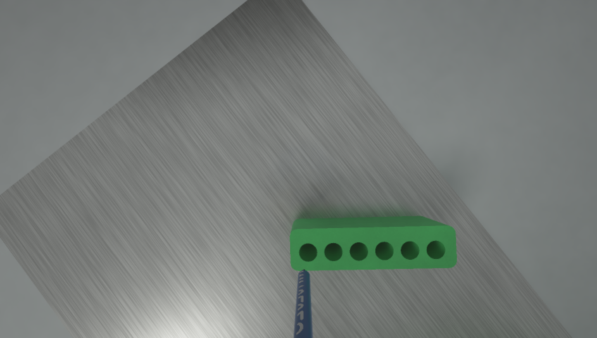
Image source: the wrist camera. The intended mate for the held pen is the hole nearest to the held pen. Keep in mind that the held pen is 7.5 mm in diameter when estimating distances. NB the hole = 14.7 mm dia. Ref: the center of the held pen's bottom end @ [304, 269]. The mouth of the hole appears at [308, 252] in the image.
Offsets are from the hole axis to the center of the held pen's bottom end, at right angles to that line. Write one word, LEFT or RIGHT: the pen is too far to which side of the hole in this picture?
LEFT
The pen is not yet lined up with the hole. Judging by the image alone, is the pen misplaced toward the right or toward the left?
Toward the left
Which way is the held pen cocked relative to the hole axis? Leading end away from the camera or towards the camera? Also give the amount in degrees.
0°
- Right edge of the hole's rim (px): [317, 252]
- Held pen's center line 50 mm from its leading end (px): [303, 309]
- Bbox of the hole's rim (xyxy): [299, 243, 317, 261]
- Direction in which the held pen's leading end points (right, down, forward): [0.03, 0.02, 1.00]
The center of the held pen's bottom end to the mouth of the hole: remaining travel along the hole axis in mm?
Unclear at this size: roughly 21 to 44 mm. A closer look would help.
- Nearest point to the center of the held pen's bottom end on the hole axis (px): [308, 269]
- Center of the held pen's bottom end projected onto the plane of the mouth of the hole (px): [304, 252]
